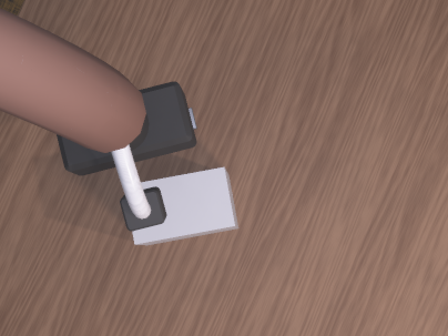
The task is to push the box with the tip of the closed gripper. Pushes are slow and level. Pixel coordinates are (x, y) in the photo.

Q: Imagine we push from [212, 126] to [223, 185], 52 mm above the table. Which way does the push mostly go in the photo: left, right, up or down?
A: down

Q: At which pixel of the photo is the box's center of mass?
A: [184, 208]

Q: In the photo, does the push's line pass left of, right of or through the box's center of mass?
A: Right of it

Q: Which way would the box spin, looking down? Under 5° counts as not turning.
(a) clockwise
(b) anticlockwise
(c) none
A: a
